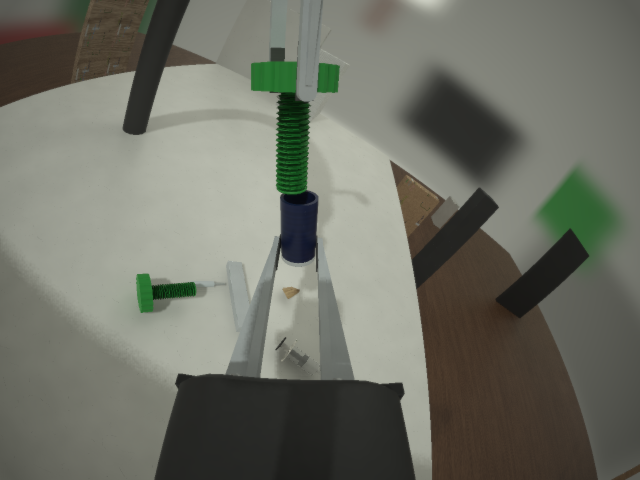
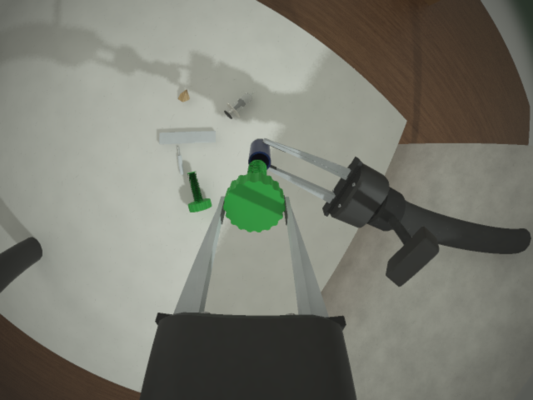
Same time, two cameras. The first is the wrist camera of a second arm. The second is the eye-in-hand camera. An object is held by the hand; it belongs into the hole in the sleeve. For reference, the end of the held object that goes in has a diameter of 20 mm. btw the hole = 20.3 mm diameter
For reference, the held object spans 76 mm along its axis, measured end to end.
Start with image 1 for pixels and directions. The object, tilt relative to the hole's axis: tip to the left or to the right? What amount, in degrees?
Left, 0.2°
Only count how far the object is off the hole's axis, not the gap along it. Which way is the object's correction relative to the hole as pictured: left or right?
Right
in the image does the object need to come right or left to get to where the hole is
right
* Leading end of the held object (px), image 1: [291, 188]
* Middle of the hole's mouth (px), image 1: [299, 197]
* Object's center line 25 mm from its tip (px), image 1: [292, 150]
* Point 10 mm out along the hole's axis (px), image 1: [299, 182]
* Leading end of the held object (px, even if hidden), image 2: [257, 168]
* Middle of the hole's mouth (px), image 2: [259, 162]
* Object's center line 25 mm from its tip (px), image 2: [256, 178]
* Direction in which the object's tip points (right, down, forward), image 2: [0.00, -0.52, 0.85]
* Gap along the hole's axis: 5.7 mm
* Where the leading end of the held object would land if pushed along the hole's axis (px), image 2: [257, 166]
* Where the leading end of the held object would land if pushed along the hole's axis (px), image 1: [291, 196]
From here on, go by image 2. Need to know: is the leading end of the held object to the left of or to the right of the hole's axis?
Left
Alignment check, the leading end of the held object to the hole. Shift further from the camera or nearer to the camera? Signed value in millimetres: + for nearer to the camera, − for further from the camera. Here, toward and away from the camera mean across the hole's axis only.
4.6
